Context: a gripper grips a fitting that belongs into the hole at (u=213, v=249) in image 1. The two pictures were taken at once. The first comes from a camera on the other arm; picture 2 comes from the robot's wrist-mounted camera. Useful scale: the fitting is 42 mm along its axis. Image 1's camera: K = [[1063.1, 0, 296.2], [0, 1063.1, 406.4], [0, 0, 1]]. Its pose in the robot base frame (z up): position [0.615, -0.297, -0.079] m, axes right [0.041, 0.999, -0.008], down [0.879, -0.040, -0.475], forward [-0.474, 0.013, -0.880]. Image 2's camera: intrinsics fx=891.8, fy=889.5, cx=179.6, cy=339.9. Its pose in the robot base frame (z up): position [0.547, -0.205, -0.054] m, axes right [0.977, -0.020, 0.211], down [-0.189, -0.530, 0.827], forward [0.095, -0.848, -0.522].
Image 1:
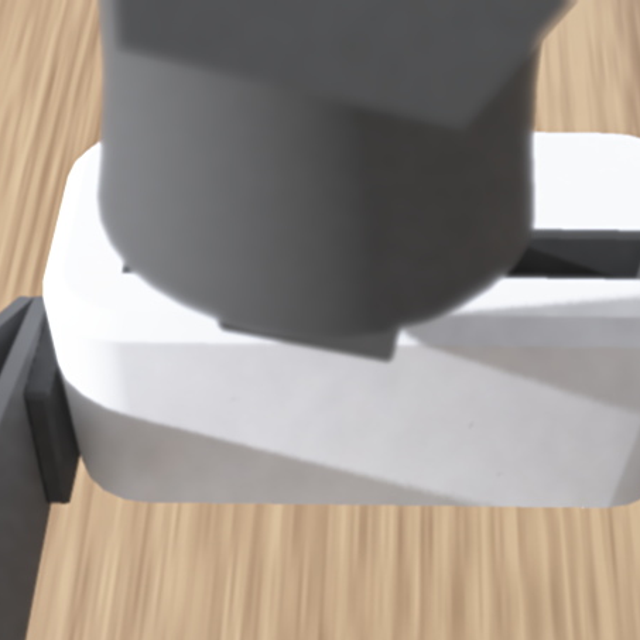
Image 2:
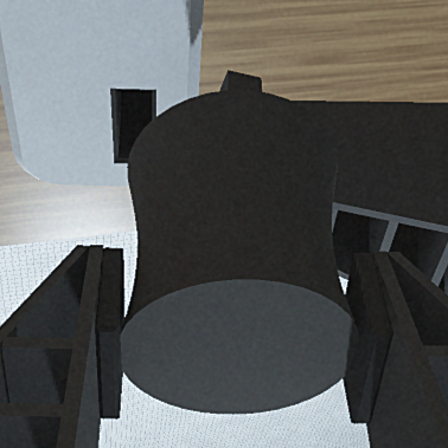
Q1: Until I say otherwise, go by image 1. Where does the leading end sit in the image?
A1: [311, 325]
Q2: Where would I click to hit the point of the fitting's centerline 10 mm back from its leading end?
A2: [314, 220]
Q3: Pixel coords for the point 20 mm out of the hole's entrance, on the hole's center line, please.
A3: [199, 37]
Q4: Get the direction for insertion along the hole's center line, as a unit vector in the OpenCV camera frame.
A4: [-0.01, 0.66, 0.75]
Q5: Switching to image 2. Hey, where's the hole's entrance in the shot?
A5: [134, 128]
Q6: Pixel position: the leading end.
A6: [229, 107]
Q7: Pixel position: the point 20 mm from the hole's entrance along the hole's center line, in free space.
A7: [129, 228]
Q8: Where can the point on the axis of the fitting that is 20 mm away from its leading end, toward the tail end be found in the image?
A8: [232, 214]
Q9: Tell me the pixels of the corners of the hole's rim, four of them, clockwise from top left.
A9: [114, 91], [152, 92], [152, 161], [117, 160]
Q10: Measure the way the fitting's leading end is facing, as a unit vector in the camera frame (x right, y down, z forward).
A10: [0.01, -0.83, 0.55]
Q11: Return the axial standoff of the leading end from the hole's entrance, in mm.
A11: 4.4
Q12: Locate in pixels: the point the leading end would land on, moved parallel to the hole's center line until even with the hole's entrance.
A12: [228, 86]
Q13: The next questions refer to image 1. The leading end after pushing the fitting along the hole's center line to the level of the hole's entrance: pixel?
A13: [310, 366]
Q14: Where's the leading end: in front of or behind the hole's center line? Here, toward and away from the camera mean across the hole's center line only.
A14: in front
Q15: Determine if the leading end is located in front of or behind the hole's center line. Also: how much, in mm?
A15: 14.2 mm in front
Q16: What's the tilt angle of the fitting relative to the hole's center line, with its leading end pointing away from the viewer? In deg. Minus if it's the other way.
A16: 0
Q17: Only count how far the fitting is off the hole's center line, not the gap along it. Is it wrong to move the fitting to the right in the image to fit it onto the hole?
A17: Yes
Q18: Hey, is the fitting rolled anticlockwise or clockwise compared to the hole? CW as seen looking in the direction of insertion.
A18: clockwise
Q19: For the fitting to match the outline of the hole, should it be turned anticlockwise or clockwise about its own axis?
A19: anticlockwise
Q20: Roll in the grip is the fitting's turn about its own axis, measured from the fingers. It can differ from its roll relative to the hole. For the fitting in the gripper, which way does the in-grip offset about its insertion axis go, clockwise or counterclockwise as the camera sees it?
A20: clockwise
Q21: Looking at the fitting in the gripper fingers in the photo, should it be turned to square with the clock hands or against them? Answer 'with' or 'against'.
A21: against
